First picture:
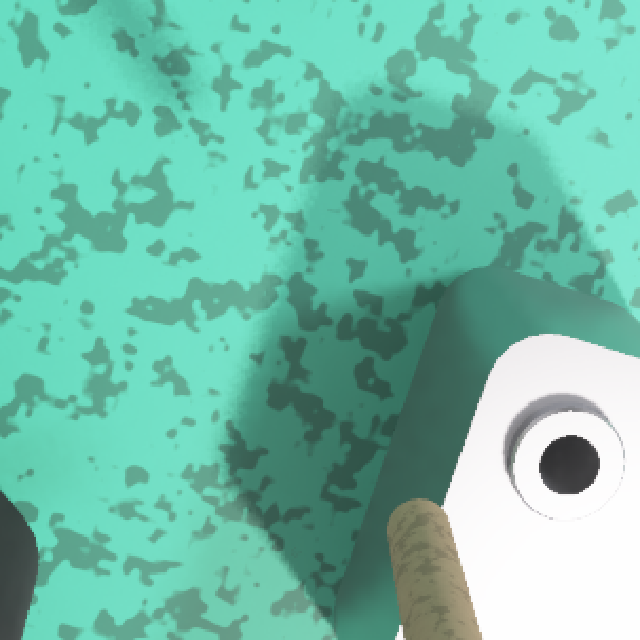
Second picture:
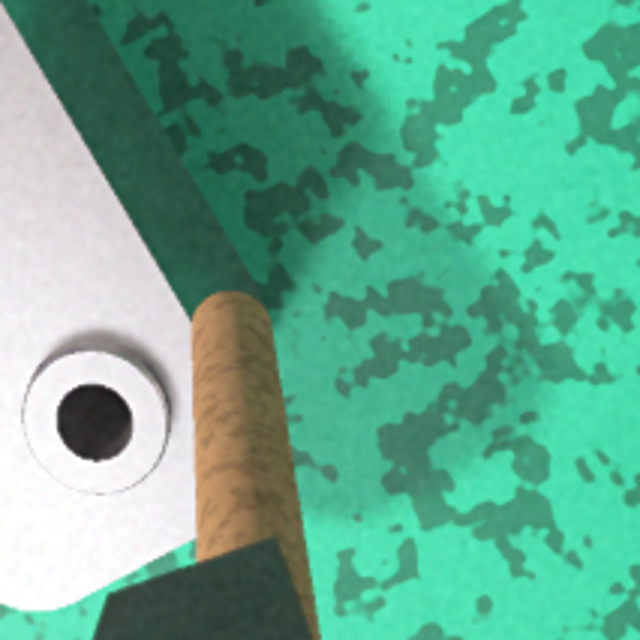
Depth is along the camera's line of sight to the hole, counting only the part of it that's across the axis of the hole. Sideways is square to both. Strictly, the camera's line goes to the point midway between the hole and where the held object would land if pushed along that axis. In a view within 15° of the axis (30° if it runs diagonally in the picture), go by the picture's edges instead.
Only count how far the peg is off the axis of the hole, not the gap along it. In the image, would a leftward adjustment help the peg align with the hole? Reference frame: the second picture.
Yes
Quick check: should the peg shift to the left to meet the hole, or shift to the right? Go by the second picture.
It should shift to the left.
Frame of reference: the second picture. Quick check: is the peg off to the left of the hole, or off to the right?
It's off to the right.
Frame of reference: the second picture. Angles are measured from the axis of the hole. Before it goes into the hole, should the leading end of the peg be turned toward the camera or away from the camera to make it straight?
toward
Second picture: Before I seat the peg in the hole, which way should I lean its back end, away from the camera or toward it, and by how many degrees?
Away from the camera, by 3 degrees.
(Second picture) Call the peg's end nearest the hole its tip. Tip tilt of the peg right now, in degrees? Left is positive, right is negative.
+5°
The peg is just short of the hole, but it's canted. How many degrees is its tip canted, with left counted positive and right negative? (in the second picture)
+5°
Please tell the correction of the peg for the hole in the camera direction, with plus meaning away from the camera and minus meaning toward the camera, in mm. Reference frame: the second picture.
+19.0 mm
